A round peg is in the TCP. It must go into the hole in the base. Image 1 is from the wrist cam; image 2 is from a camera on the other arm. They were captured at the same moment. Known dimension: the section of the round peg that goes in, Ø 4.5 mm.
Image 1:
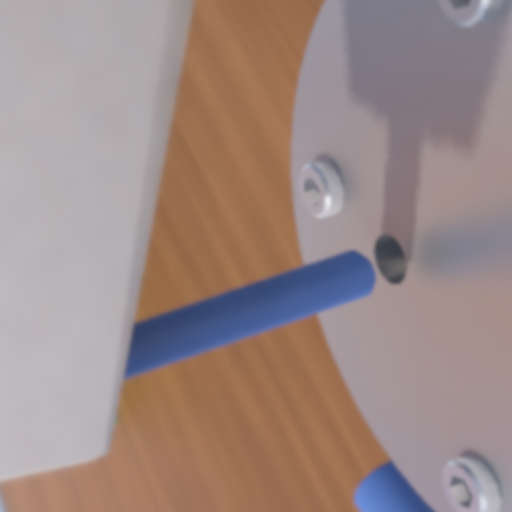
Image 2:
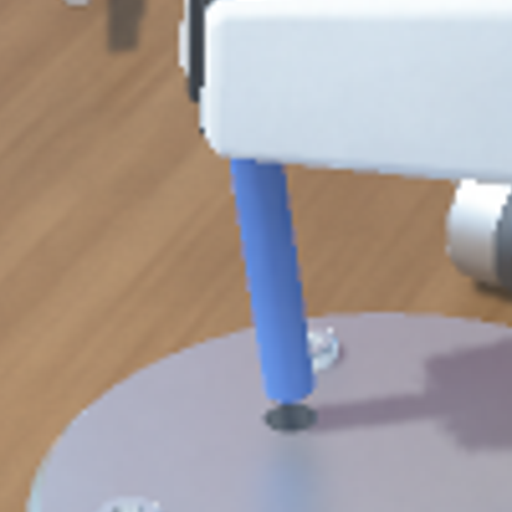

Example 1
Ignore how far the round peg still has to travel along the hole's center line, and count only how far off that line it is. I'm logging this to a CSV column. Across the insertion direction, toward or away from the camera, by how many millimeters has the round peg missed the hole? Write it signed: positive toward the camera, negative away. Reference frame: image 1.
0.6
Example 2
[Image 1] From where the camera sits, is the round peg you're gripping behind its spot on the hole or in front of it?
In front
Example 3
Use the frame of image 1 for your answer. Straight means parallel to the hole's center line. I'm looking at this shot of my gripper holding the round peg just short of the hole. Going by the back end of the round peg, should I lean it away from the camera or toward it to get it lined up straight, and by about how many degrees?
Toward the camera, 3°
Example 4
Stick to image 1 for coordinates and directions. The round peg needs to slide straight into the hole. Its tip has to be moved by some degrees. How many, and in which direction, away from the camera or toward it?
3 degrees, away from the camera.
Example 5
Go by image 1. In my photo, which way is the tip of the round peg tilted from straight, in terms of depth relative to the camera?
Toward the camera
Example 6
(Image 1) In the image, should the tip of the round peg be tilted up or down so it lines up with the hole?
down
